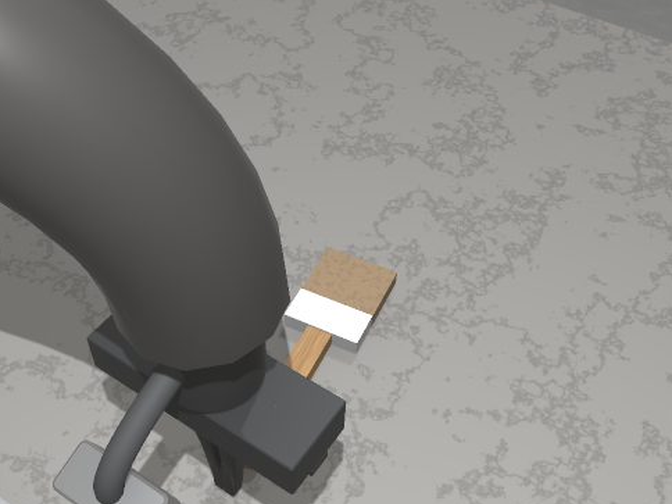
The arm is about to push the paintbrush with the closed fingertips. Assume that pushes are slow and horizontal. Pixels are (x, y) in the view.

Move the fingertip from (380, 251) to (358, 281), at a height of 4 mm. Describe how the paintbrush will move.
It slides along with almost no turn.
